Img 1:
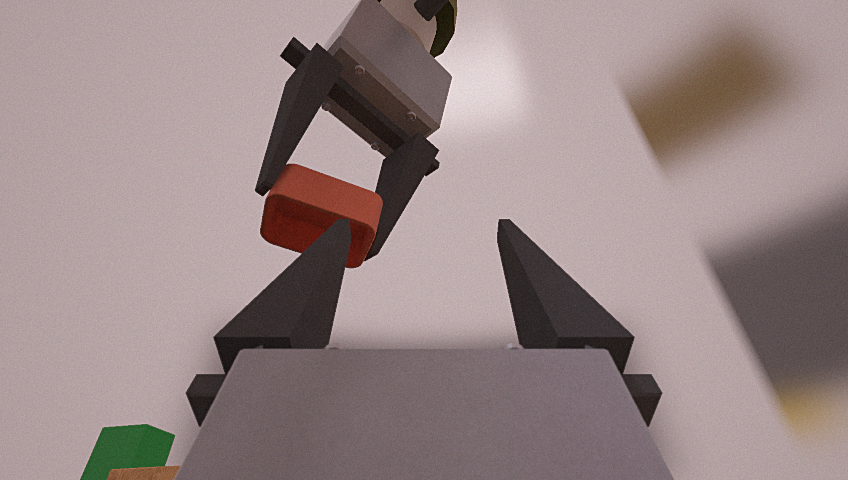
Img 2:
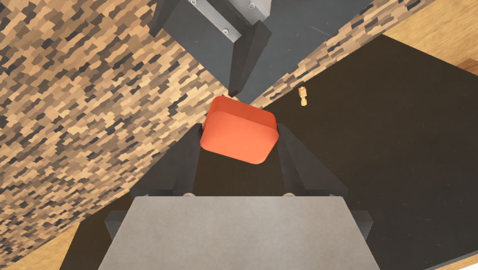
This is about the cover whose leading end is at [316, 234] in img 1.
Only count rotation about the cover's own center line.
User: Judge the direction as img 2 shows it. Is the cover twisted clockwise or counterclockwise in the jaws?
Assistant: clockwise

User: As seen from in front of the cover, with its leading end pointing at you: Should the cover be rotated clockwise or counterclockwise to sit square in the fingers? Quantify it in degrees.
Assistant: clockwise, 22°

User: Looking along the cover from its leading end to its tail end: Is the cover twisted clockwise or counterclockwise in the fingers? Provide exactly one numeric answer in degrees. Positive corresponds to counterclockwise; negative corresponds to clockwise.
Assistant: 22
